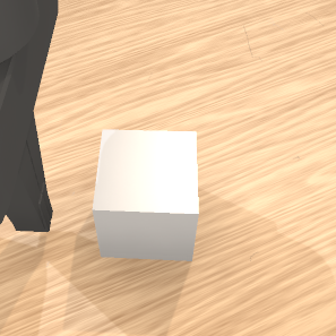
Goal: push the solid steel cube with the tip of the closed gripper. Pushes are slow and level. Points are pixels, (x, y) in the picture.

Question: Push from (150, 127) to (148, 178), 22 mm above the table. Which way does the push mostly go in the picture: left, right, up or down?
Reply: down

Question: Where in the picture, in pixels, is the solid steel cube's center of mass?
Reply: (147, 195)

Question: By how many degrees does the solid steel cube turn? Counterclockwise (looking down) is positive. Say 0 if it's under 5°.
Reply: 0
